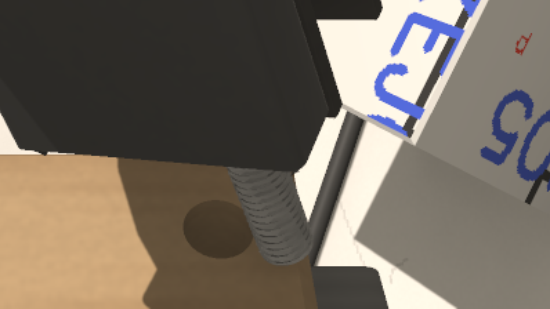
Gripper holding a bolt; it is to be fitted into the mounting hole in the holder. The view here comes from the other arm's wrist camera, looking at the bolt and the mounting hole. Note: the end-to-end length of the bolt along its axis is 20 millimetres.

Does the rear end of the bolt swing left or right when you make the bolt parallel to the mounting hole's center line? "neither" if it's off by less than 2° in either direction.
Right
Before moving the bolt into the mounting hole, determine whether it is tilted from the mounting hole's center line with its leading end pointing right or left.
Right
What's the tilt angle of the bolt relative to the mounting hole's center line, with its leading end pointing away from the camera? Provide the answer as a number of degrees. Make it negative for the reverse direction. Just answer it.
-5
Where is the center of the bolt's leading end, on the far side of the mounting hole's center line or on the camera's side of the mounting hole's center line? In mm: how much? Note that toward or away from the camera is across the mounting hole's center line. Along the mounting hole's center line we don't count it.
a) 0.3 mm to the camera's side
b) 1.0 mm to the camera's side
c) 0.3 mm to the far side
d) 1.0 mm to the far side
b
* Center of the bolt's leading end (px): [286, 245]
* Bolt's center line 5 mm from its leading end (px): [267, 194]
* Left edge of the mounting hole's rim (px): [183, 222]
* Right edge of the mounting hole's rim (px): [253, 235]
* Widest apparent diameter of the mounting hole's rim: 71 px
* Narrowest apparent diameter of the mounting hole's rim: 58 px
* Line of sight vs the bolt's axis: 45°
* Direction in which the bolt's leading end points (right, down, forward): [0.34, 0.82, 0.45]
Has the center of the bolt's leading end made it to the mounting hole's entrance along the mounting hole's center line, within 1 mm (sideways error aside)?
Yes
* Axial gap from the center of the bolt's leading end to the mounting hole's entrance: 0.8 mm
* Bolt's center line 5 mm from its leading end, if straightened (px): [294, 200]
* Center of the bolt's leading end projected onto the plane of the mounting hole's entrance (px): [285, 252]
